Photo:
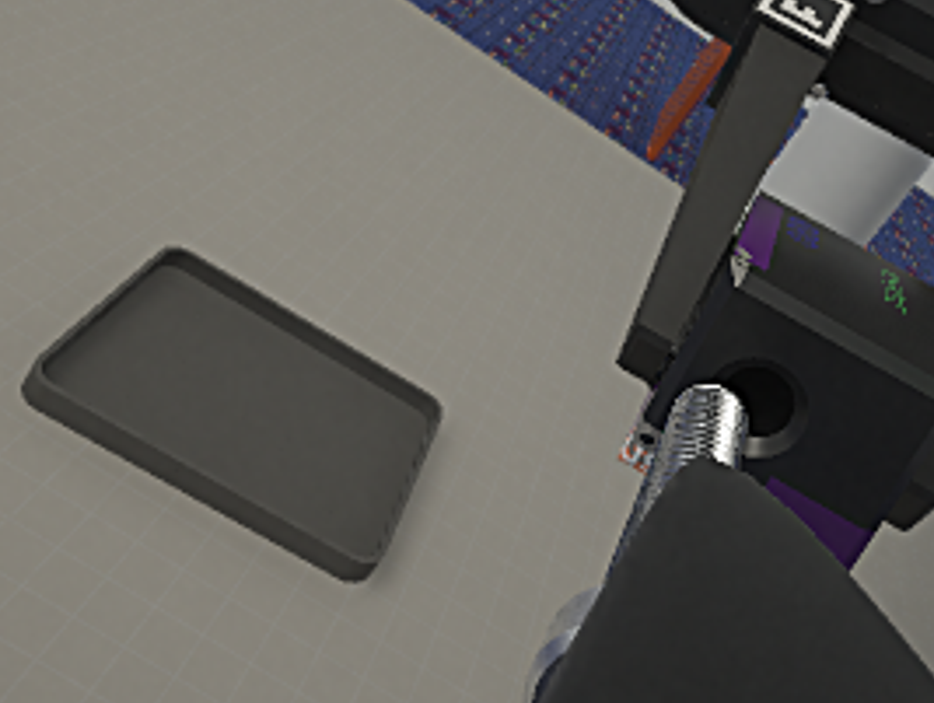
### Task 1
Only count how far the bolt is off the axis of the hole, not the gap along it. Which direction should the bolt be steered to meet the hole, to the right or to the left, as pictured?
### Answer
It should be steered to the right.
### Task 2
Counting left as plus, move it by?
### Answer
-5.5 mm
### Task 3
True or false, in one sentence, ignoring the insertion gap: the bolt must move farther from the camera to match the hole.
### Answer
True, it must move farther from the camera.
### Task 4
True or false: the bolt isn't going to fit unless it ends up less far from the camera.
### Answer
False
